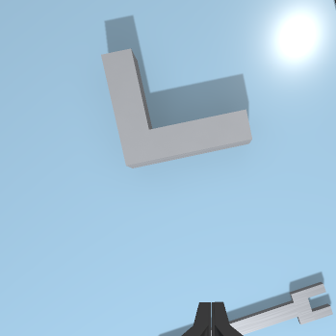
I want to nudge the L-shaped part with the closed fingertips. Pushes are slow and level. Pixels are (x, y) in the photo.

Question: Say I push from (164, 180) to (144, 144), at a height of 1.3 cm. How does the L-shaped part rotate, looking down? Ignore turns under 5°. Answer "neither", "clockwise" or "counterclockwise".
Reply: clockwise
